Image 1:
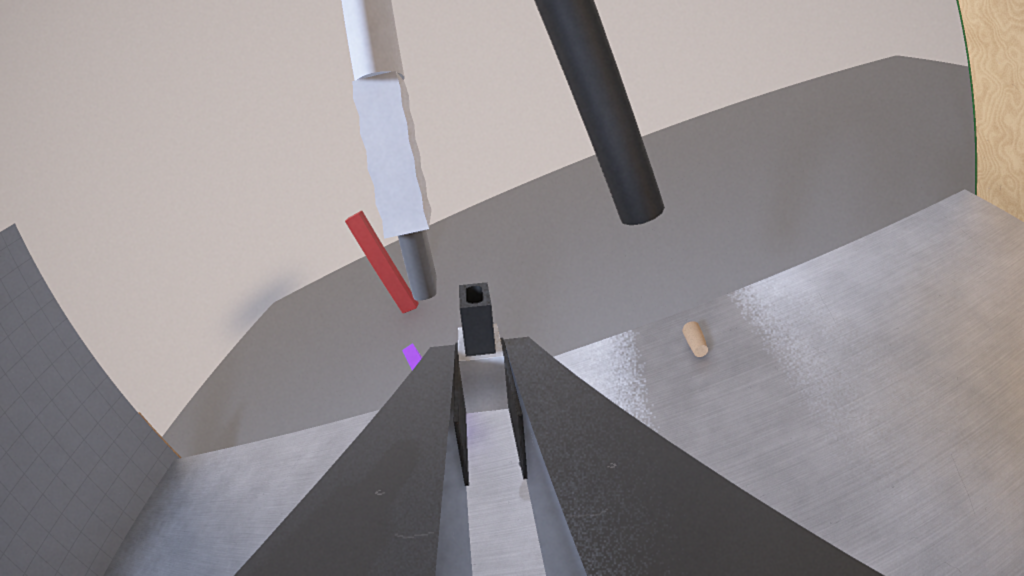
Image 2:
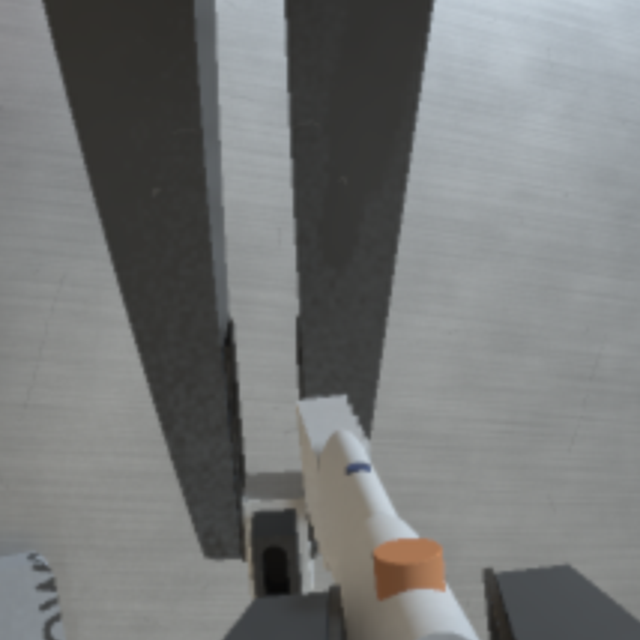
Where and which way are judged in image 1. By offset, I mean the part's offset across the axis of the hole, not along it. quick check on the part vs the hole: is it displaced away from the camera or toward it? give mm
toward the camera, 24.8 mm
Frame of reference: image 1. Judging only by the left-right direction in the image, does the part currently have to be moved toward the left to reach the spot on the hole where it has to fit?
No
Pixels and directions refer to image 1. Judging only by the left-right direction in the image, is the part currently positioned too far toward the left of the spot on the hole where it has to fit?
Yes
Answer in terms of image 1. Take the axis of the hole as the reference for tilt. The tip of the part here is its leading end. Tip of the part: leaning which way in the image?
Right
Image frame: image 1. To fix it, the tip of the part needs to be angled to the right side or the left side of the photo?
It needs to be angled to the left side.
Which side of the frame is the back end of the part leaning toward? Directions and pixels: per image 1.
Left
